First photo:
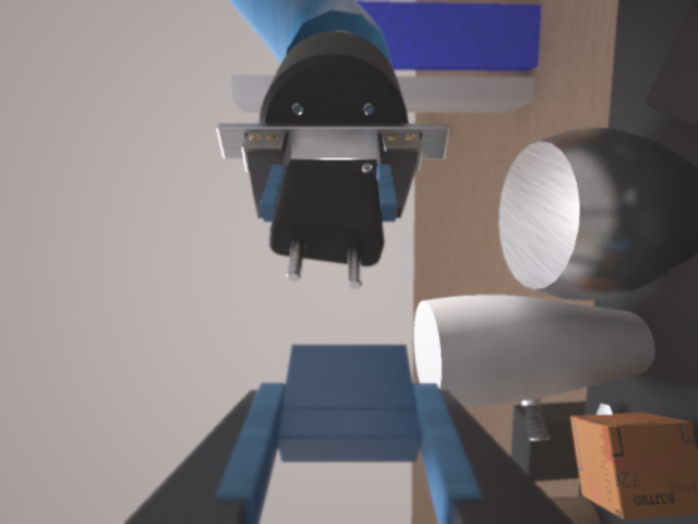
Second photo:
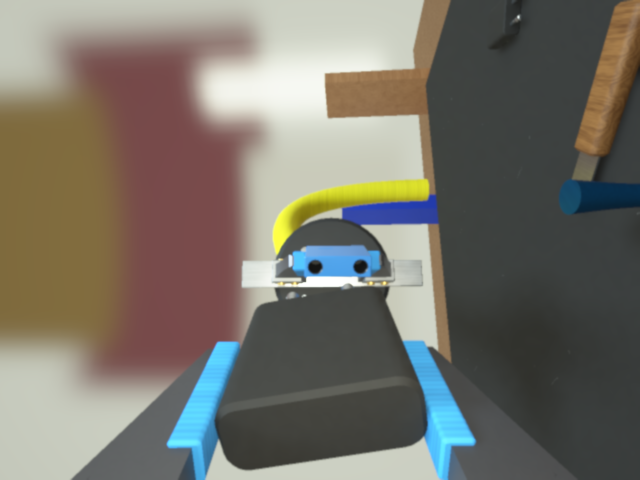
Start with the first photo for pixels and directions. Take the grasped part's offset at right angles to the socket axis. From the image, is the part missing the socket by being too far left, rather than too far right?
Yes
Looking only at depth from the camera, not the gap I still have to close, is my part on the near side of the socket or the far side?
It's on the near side.
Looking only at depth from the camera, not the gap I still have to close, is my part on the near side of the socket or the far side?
It's on the near side.
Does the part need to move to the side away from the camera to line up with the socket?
Yes
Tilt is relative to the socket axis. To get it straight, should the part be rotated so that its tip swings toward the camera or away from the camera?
Toward the camera
